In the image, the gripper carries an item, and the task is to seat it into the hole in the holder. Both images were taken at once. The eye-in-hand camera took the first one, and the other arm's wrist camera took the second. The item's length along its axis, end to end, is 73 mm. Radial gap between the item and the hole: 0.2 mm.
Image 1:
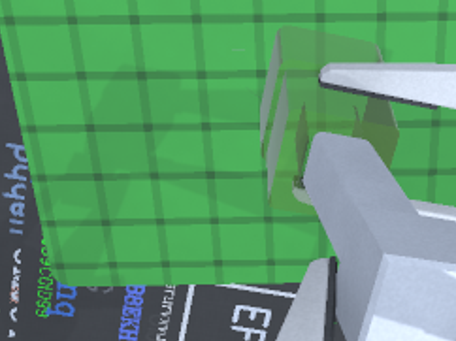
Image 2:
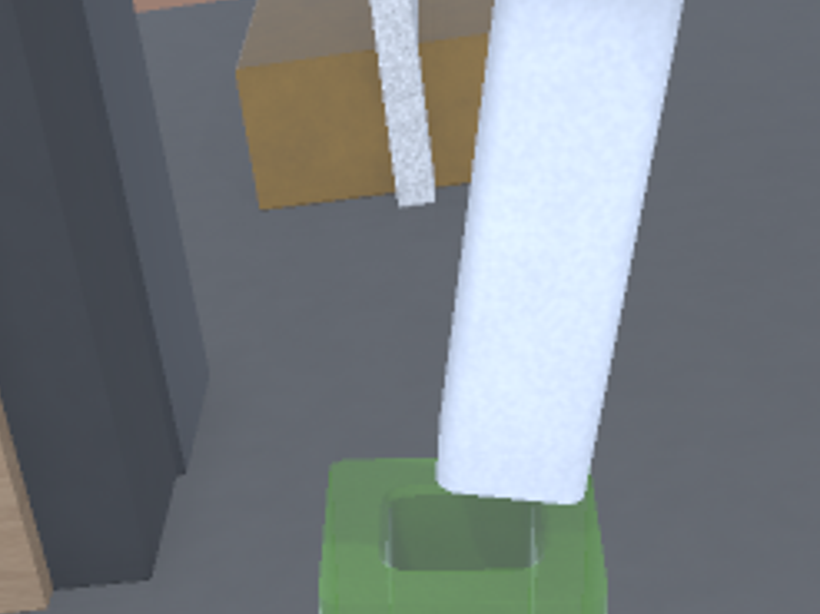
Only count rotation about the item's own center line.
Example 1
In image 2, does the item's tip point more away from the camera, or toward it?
away

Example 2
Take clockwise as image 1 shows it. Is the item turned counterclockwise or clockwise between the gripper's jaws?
clockwise

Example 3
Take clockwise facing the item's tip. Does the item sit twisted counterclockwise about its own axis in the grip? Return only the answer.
yes

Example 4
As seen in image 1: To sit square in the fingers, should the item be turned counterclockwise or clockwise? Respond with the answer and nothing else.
counterclockwise

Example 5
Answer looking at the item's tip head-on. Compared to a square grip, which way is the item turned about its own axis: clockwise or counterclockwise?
counterclockwise
